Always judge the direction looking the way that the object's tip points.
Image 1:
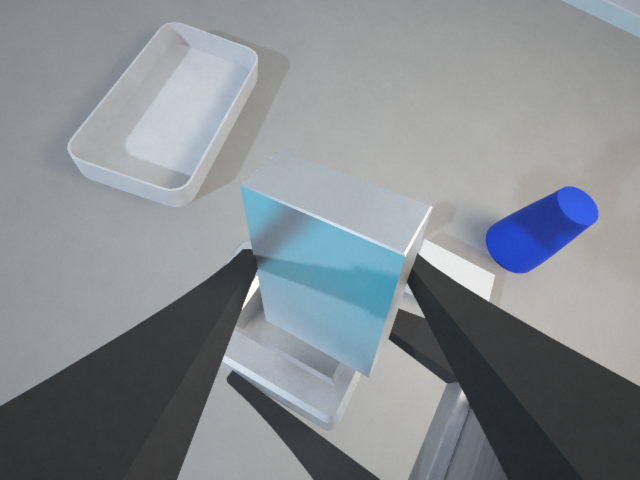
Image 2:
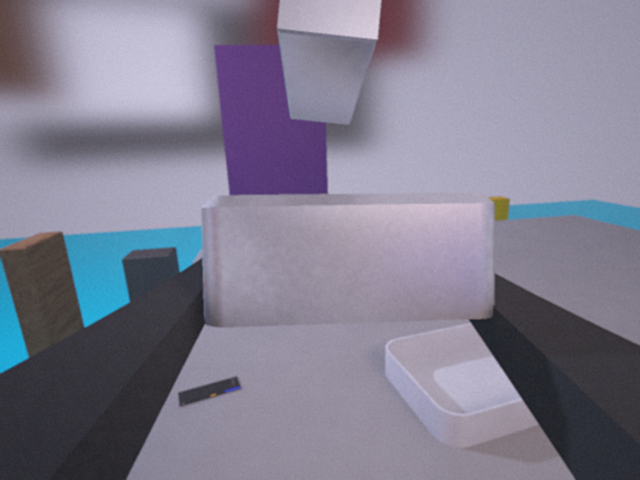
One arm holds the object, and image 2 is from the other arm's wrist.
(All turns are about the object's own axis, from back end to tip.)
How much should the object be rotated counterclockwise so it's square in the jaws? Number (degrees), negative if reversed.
30
